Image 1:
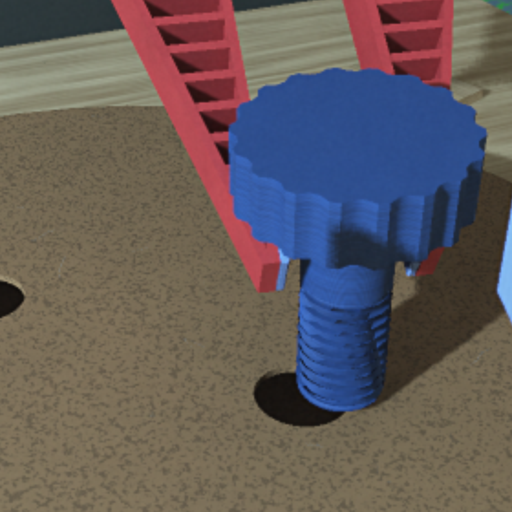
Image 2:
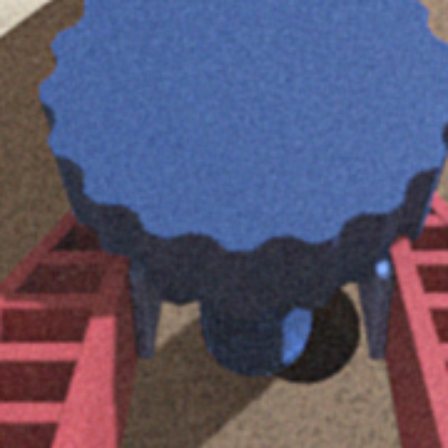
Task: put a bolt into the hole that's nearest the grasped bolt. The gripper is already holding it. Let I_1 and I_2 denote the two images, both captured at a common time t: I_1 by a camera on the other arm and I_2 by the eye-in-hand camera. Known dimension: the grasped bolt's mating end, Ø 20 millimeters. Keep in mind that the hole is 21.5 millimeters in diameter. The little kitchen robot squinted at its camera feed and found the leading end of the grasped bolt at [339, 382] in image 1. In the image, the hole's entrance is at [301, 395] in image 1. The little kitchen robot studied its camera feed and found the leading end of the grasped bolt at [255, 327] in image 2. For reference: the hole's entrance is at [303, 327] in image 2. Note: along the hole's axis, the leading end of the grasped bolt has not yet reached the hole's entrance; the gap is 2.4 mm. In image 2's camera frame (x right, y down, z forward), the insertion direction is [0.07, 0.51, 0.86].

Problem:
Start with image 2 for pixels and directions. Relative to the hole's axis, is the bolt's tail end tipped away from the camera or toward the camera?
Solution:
Away
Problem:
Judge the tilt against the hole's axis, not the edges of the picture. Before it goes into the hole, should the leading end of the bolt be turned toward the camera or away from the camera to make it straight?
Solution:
away
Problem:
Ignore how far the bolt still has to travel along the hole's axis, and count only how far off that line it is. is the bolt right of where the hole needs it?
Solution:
no
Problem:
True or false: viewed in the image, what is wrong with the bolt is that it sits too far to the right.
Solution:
False
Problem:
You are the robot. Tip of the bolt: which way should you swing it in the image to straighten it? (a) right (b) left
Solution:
a
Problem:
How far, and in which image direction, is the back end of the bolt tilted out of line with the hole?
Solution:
4.8° to the right
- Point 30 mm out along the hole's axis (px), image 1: [311, 284]
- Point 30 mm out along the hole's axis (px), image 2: [298, 259]
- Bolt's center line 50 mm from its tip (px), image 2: [252, 160]
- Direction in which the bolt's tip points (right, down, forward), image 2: [0.00, 0.59, 0.81]
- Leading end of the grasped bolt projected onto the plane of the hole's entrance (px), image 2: [256, 332]
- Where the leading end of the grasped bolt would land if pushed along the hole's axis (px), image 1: [338, 390]
